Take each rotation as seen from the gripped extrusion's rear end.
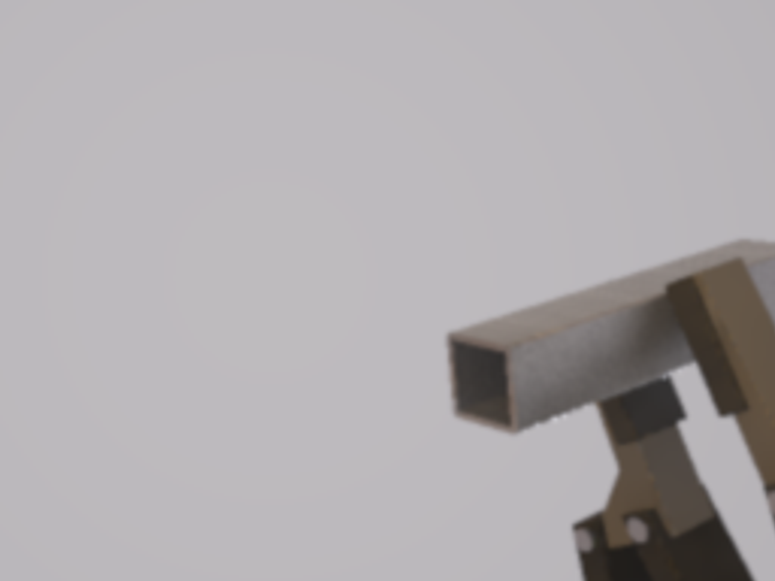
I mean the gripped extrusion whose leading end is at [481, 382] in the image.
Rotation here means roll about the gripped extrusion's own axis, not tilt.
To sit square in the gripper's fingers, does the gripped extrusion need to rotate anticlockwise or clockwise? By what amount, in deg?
25 degrees clockwise
